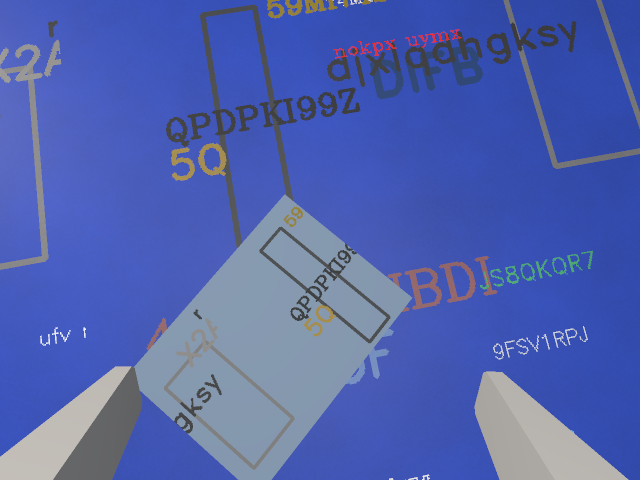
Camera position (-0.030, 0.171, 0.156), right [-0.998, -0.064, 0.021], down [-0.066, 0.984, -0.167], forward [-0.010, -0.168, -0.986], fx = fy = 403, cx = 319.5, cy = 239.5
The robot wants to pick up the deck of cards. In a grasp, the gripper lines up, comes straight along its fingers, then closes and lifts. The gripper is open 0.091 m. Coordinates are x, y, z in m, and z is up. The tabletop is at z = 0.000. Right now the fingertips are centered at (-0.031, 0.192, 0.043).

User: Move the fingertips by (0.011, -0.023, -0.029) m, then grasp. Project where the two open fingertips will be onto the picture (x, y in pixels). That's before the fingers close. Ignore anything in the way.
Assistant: (152, 299) and (414, 303)

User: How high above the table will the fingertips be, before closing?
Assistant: 0.014 m

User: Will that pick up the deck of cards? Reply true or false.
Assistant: false
